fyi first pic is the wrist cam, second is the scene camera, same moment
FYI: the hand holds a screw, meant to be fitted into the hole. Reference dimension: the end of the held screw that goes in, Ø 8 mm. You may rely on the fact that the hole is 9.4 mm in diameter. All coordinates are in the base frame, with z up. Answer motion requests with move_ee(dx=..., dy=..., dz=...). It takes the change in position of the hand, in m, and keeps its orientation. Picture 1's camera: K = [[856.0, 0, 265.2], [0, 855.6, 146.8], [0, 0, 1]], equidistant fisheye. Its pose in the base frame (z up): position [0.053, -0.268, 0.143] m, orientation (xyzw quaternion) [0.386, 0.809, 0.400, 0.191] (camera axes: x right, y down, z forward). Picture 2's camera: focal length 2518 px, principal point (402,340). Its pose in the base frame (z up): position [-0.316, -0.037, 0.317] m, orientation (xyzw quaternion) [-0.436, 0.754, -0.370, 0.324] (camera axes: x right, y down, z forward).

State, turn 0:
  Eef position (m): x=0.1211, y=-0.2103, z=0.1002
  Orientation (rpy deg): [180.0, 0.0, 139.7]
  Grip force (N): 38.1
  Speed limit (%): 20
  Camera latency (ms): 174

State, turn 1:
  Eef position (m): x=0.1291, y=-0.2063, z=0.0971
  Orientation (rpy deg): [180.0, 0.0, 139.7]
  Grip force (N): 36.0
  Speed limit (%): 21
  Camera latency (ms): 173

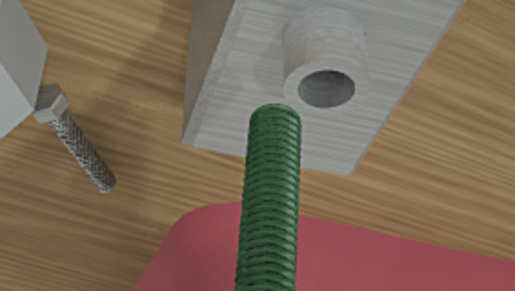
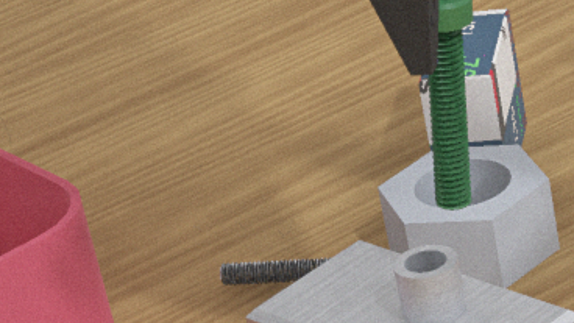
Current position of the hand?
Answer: x=0.1291, y=-0.2063, z=0.0971

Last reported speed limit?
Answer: 21%

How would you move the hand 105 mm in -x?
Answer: move_ee(dx=-0.1050, dy=0.0000, dz=0.0000)

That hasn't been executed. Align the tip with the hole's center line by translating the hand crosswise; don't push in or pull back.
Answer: move_ee(dx=-0.0017, dy=0.0094, dz=0.0000)
